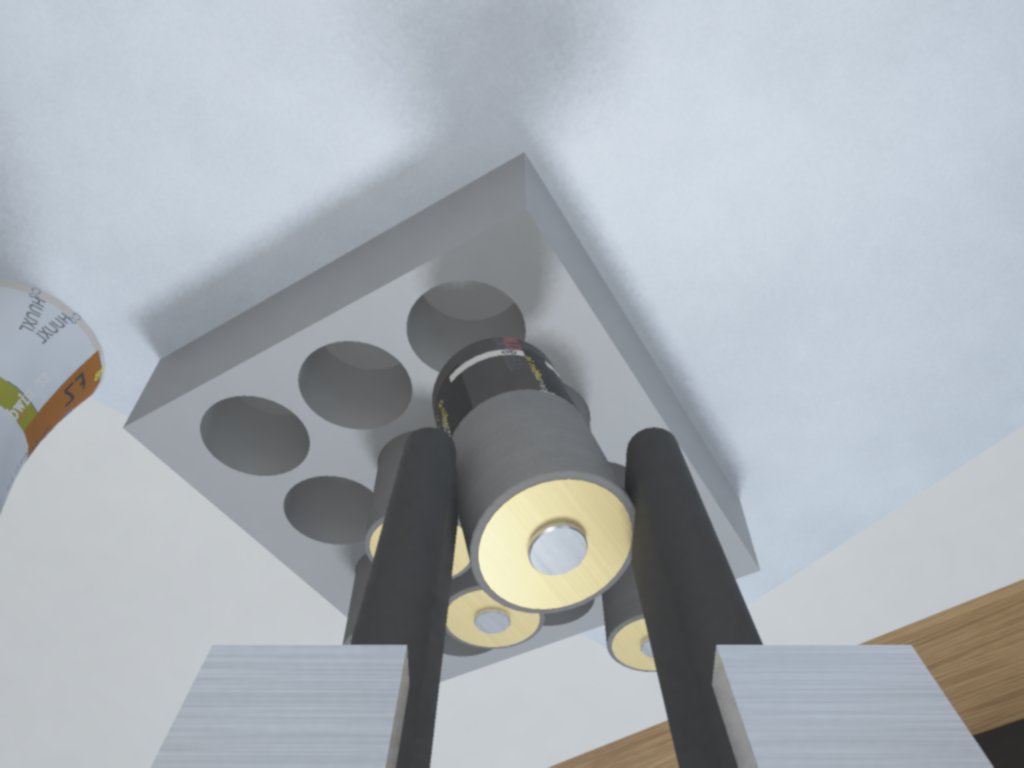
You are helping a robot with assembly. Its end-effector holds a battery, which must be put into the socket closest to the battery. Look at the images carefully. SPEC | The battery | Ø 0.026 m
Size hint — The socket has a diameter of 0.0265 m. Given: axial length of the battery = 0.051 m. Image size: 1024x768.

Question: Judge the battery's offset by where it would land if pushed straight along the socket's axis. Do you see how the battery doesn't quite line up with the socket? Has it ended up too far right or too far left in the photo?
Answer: It's ended up too far right.
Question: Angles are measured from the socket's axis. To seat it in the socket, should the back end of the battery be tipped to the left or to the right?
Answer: left
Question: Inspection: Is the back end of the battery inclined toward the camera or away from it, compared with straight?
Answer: The back end is inclined 13° toward the camera.
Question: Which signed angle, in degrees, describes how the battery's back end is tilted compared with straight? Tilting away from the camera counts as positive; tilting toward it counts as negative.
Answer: -13°
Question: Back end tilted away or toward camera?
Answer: toward
